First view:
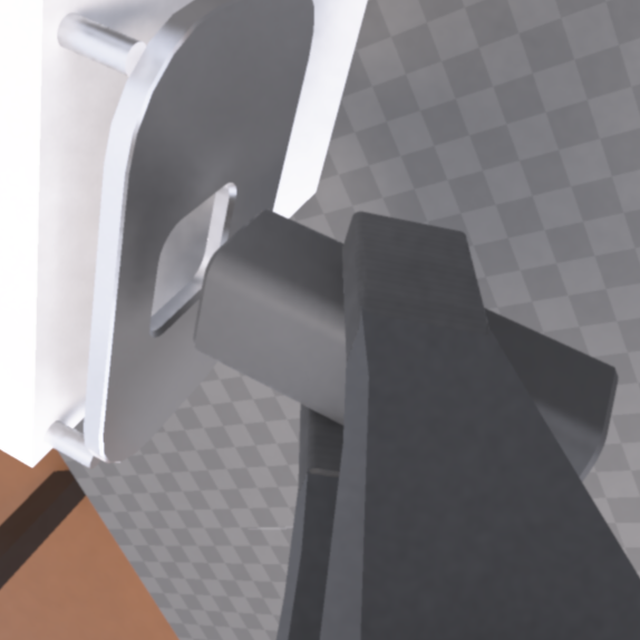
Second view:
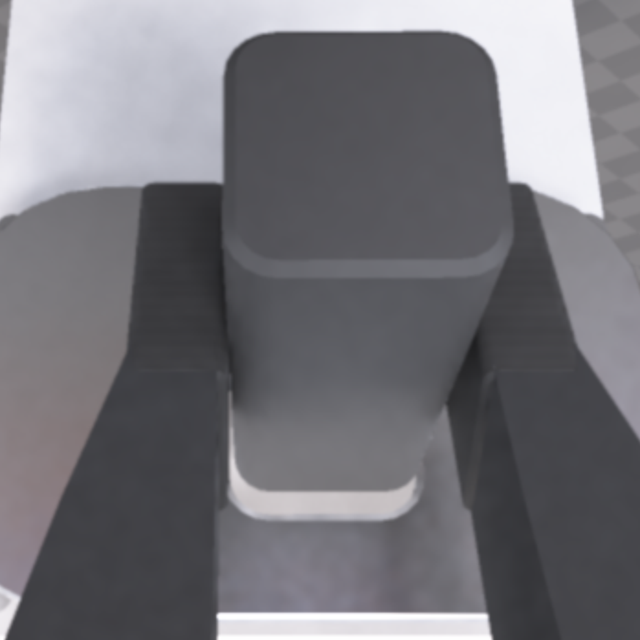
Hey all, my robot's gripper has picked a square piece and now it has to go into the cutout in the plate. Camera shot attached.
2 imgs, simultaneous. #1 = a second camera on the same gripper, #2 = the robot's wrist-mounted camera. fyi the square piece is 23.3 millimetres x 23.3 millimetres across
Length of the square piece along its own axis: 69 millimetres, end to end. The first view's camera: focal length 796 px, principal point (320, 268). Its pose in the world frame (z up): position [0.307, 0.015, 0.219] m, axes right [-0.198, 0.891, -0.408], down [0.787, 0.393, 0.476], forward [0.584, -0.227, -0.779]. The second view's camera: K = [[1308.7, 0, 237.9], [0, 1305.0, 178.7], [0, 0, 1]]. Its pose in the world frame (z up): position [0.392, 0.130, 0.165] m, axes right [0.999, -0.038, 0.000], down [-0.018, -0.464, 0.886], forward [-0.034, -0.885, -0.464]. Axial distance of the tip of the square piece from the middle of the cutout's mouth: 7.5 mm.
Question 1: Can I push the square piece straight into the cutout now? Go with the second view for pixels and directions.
Yes. It's lined up and straight, so guide it straight in.
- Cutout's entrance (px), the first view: (194, 259)
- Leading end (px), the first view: (228, 277)
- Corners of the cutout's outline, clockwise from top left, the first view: (165, 236), (237, 179), (217, 278), (150, 343)
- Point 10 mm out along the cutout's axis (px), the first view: (240, 282)
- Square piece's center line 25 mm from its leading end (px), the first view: (349, 335)
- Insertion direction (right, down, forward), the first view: [-0.88, -0.42, 0.21]
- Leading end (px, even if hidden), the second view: (324, 403)
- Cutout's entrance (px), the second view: (321, 420)
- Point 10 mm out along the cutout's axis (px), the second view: (325, 396)
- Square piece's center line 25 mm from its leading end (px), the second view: (335, 334)
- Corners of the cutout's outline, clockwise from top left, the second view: (230, 334), (408, 334), (419, 512), (229, 512)
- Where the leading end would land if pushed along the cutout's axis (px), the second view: (321, 421)
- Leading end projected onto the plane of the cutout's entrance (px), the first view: (194, 260)
